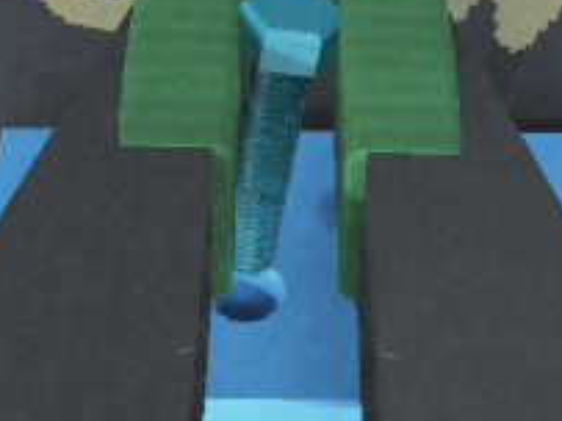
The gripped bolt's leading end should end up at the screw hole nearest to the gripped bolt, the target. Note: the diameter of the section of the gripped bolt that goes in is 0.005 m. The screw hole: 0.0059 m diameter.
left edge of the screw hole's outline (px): (214, 292)
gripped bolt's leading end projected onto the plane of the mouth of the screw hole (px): (246, 293)
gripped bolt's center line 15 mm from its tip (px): (270, 127)
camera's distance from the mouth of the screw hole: 14.2 cm
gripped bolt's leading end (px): (245, 258)
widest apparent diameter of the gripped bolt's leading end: 54 px
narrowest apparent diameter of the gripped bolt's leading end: 40 px
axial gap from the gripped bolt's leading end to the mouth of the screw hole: 4.3 mm
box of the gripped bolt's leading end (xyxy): [219, 238, 272, 278]

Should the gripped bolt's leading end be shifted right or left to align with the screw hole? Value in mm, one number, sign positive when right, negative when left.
0.0
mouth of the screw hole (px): (246, 291)

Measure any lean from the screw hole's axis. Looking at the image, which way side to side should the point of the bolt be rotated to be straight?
Right
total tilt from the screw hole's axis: 9°
